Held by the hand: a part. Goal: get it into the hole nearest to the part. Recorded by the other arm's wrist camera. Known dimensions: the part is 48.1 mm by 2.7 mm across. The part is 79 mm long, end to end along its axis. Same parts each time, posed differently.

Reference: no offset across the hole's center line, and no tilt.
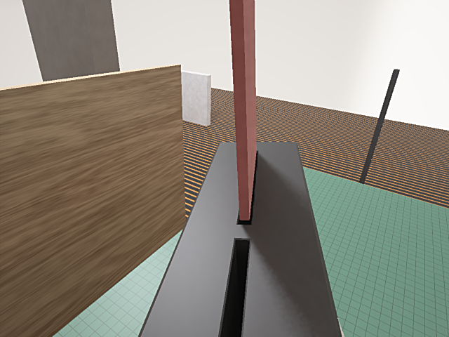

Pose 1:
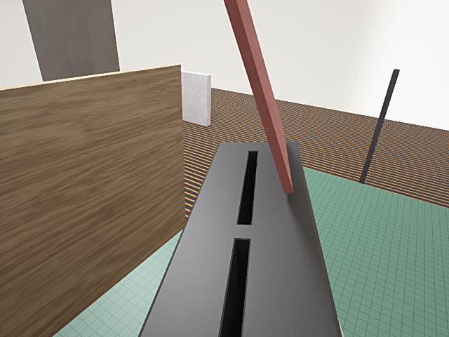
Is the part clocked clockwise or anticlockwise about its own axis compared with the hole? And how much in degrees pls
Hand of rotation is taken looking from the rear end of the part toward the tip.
anticlockwise, 1°

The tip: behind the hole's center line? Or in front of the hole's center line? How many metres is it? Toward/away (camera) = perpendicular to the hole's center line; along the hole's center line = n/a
behind, 0.0124 m

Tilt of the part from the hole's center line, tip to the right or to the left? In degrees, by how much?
right, 16°

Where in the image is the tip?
(284, 156)

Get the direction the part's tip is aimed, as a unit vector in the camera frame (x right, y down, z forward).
[0.34, 0.83, 0.44]

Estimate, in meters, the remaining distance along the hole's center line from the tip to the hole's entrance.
0.0031 m

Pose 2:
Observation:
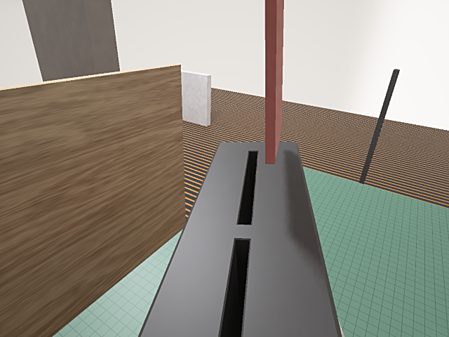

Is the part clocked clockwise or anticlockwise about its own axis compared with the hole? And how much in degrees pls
clockwise, 4°

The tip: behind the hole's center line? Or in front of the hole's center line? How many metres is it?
behind, 0.0083 m

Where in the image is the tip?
(275, 141)

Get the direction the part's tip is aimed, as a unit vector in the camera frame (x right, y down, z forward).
[0.05, 0.94, 0.34]

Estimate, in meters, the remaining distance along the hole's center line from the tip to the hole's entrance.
0.0106 m

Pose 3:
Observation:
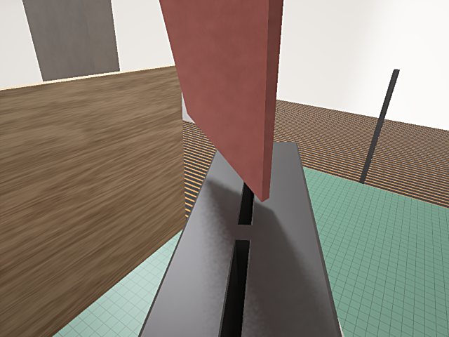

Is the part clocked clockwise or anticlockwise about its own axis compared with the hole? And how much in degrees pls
anticlockwise, 38°

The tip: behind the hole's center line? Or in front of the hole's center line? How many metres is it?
behind, 0.0022 m

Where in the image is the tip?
(222, 150)

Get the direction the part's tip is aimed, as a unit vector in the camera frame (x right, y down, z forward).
[0.09, 0.61, 0.79]

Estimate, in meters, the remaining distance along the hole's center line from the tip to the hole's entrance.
0.0105 m

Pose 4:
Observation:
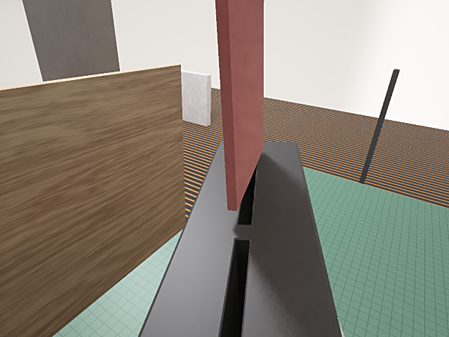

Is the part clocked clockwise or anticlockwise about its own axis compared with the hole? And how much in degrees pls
clockwise, 7°

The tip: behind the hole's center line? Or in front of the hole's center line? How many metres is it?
in front, 0.0001 m

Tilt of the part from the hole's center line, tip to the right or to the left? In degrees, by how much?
0°

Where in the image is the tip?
(249, 172)

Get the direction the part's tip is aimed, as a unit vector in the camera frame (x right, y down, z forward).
[0.06, 0.91, 0.41]

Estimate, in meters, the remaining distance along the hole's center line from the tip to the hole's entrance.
0.0026 m

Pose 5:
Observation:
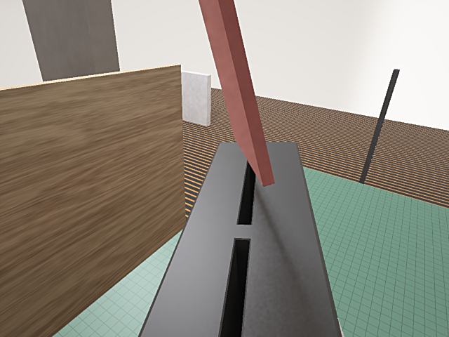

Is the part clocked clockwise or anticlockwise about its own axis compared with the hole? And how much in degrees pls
anticlockwise, 15°

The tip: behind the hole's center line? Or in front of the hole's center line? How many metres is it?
in front, 0.0098 m

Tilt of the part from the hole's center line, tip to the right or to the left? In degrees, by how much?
right, 12°

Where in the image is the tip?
(249, 155)

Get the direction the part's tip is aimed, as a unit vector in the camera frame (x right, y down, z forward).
[0.26, 0.91, 0.32]

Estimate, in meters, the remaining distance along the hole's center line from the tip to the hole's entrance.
0.0136 m
